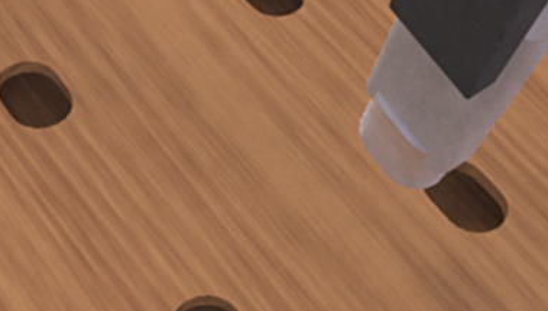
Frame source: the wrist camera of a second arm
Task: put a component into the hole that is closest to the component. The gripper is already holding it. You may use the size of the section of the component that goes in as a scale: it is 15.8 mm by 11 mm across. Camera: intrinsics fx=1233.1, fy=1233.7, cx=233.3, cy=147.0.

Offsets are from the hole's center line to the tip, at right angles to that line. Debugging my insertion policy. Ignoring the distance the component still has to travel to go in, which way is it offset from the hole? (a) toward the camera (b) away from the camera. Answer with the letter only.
a

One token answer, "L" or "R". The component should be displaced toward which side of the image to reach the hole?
R

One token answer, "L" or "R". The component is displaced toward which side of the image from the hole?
L

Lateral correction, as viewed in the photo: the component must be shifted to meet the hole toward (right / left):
Right

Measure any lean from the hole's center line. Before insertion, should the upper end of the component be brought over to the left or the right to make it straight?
left

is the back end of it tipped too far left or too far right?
right

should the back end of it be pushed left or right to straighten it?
left

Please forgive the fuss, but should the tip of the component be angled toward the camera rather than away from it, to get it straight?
Yes

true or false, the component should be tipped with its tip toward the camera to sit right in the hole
true

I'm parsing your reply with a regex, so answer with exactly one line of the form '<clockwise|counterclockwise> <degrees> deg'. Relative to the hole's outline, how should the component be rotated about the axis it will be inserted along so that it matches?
clockwise 3 deg

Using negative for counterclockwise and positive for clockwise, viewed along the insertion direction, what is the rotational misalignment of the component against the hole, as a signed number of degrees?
-3°

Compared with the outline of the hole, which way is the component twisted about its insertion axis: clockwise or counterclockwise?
It's twisted counterclockwise.
